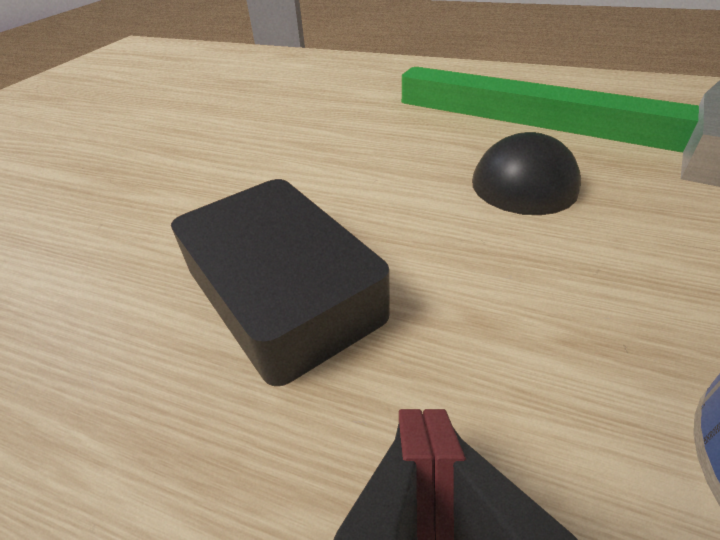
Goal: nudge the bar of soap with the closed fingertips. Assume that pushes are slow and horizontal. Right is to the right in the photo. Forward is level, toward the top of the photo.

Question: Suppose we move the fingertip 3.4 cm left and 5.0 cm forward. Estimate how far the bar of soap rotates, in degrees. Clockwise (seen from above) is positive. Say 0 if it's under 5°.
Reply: 0
